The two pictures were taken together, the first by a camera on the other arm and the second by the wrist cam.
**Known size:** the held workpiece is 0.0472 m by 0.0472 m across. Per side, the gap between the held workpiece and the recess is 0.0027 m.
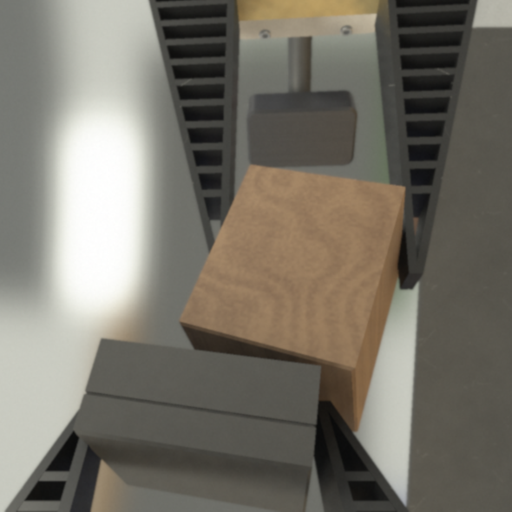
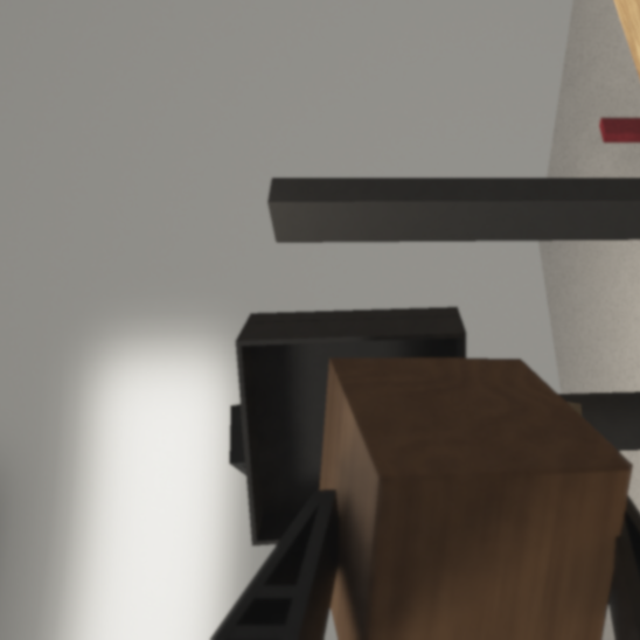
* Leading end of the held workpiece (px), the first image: [272, 381]
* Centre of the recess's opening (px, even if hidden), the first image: [217, 391]
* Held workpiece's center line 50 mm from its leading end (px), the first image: [321, 242]
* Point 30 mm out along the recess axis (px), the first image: [234, 299]
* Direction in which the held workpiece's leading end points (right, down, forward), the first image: [-0.36, 0.80, -0.47]
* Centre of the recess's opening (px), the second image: [357, 441]
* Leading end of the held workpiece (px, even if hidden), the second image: [418, 447]
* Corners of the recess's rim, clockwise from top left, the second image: [240, 345], [461, 337], [462, 528], [256, 541]
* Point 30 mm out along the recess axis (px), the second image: [353, 503]
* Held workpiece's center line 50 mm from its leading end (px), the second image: [483, 565]
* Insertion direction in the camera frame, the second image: [-0.13, -0.26, 0.96]
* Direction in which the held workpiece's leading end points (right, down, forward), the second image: [-0.32, -0.26, 0.91]
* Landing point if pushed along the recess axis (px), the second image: [417, 438]
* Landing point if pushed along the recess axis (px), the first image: [270, 398]
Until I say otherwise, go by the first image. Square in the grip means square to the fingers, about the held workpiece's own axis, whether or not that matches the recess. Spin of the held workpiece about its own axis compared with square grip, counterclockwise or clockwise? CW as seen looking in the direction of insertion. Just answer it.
Clockwise
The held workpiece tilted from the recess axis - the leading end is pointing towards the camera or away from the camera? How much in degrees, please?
Away, 2 deg
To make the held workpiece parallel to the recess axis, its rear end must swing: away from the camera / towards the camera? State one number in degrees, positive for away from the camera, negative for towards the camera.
2
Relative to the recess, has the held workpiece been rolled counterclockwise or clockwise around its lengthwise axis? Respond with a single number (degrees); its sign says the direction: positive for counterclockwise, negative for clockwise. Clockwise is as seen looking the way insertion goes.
-7
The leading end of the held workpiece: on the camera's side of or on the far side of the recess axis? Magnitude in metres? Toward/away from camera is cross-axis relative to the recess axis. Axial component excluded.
Camera's side, 0.0017 m
